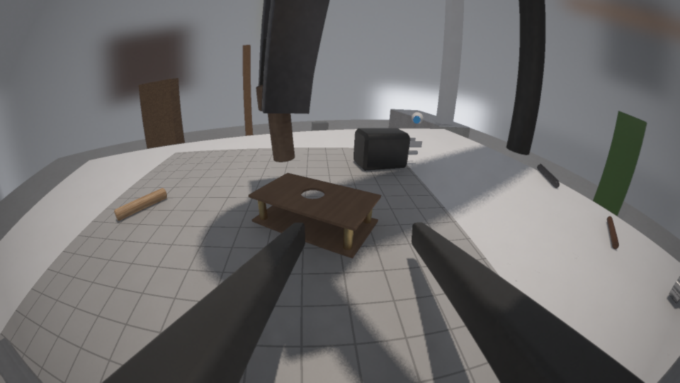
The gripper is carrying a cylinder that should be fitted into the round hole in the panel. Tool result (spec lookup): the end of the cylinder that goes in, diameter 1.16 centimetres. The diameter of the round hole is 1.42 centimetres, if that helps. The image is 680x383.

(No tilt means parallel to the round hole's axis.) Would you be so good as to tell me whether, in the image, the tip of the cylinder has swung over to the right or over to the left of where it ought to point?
It has swung 4° over to the right.
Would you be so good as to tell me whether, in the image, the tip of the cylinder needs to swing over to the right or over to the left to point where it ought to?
It needs to swing 4° over to the left.
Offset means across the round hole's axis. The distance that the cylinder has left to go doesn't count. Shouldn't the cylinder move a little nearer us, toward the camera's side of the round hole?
No
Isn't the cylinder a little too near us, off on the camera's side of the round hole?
Yes
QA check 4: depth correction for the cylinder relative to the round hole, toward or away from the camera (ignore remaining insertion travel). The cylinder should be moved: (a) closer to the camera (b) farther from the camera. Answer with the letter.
b
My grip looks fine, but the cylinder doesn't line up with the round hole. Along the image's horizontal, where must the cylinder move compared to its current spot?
To the right of it.
